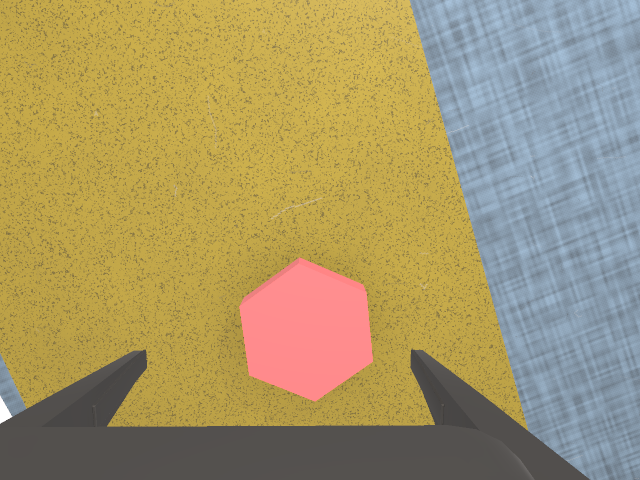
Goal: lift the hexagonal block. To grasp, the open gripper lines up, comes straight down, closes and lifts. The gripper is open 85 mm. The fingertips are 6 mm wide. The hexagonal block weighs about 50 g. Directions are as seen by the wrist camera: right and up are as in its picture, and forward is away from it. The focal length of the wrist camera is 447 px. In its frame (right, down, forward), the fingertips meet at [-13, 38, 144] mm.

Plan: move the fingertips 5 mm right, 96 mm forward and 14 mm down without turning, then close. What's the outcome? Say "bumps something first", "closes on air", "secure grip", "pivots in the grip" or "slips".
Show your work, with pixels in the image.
Open fingertips: [225, 337] and [384, 337]
Their height above the table: 5 mm
Way in: clear.
The fingers overlap it by 11 mm from their tips.
Width at the pads: 65 mm
Once gripped, the pads press on it about 5° from head-on.
Weight: about 50 g
Center of mass: [307, 328], 6 mm horizontally from the middle of where it's gripped
The pads can hold that.
Answer: secure grip
